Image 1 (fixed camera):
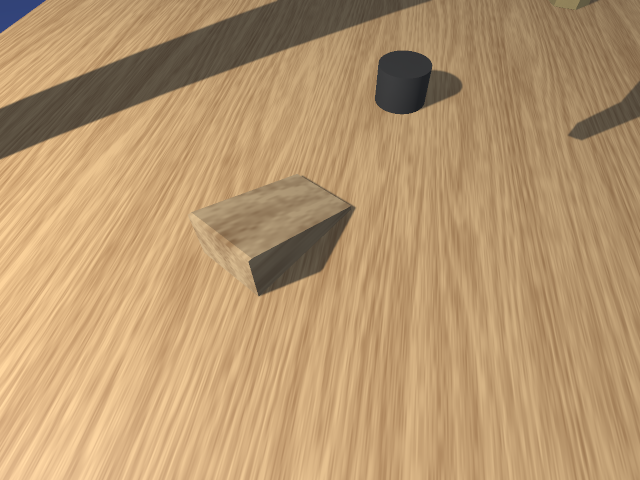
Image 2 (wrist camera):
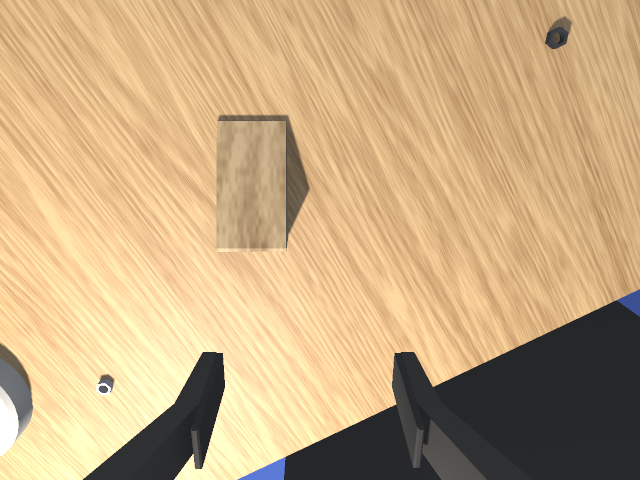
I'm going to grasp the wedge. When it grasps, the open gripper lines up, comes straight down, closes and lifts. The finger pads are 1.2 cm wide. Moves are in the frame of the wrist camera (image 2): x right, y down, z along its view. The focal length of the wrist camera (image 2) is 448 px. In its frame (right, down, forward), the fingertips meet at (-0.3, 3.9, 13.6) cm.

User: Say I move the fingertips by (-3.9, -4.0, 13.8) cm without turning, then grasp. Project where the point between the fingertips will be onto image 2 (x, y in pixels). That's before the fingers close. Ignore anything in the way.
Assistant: (249, 239)

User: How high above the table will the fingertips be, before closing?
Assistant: 1.3 cm

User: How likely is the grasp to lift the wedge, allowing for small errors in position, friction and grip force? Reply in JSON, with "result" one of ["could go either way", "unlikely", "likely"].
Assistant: {"result": "likely"}

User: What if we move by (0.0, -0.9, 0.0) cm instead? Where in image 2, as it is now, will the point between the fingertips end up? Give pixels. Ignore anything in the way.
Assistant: (308, 338)

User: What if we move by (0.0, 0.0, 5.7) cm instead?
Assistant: (312, 331)

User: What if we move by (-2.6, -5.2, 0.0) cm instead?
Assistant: (223, 198)

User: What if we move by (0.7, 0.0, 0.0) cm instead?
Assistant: (330, 369)

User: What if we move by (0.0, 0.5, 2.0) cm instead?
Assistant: (310, 367)

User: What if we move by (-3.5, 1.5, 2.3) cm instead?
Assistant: (212, 394)

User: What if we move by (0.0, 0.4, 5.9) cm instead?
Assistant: (312, 338)

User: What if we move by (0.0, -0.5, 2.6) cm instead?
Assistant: (310, 334)
